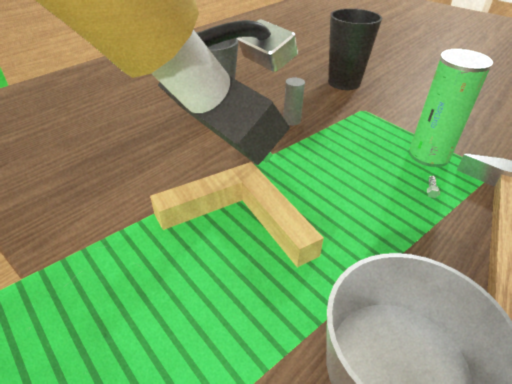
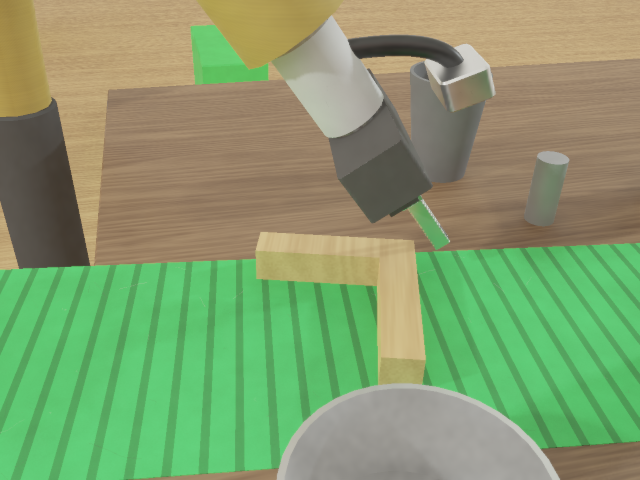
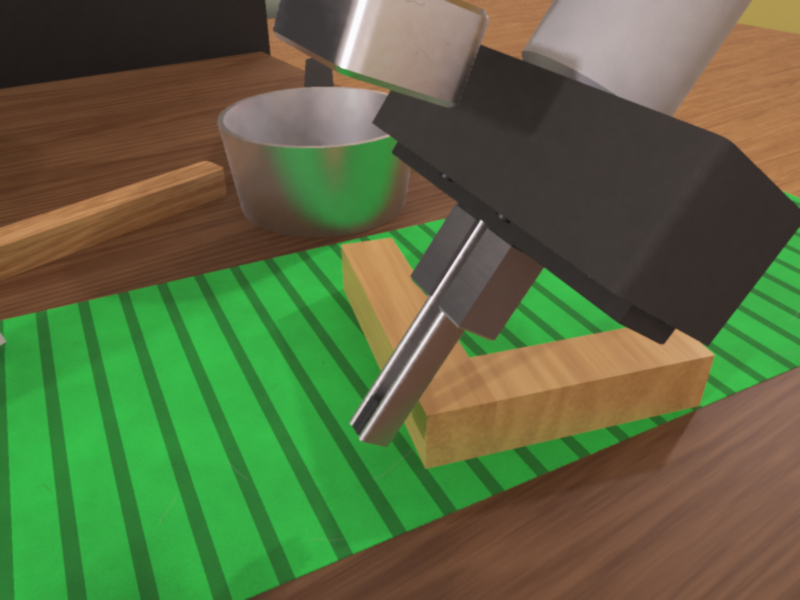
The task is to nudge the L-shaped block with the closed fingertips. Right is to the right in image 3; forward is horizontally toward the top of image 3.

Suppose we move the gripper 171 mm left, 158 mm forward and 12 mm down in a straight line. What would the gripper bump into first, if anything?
Nothing
